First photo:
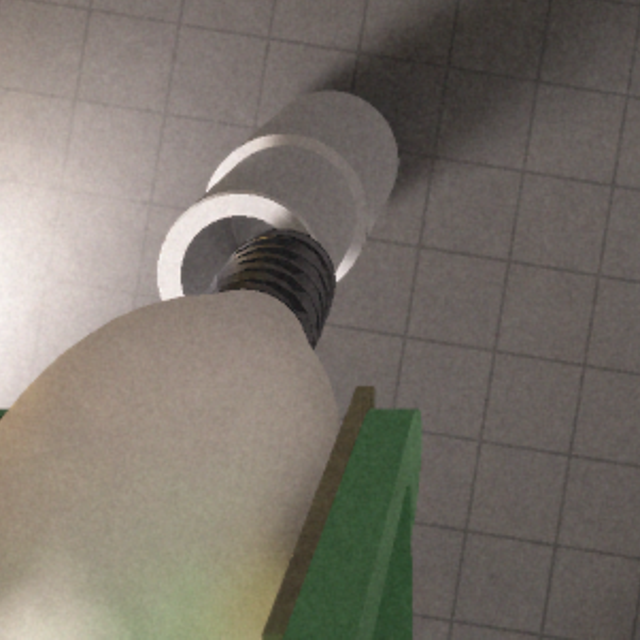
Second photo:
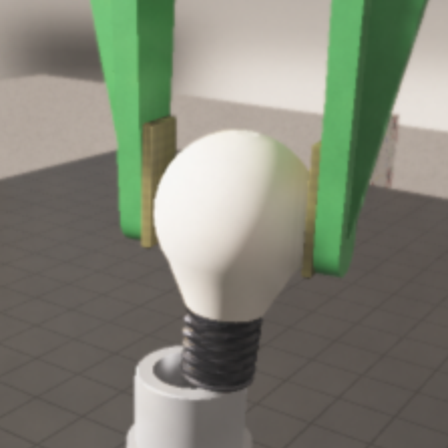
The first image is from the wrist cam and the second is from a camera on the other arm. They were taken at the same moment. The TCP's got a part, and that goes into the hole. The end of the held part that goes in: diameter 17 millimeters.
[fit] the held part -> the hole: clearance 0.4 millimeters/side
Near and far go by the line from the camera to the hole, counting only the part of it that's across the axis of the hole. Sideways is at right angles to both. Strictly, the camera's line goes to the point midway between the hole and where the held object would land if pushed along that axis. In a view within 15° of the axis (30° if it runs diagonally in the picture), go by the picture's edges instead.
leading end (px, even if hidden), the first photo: (280, 282)
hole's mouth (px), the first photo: (239, 275)
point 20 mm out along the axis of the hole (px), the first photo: (167, 367)
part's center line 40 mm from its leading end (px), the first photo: (148, 522)
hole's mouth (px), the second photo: (192, 369)
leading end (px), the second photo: (216, 374)
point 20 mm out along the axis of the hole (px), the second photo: (194, 287)
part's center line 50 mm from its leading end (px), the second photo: (245, 152)
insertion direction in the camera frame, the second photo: [-0.03, 0.93, 0.35]
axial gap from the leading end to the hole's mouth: 0.7 mm
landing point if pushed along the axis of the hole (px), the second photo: (216, 377)
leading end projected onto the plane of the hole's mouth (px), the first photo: (282, 280)
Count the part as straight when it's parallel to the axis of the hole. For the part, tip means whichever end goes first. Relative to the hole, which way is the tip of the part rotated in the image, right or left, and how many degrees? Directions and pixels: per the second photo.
Left, 4 degrees
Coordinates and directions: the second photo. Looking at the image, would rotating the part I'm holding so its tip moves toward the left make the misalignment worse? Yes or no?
Yes
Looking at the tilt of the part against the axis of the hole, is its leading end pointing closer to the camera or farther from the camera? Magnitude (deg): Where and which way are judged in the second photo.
farther, 1 deg
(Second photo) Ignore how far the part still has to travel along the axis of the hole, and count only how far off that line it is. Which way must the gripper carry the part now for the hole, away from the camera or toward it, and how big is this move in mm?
Away from the camera, 3.3 mm.
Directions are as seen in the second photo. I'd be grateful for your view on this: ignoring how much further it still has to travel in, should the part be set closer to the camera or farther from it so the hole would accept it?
farther
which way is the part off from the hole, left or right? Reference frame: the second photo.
right
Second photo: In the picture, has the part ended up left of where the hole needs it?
No
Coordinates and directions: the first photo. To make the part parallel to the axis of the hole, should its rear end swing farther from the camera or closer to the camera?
farther
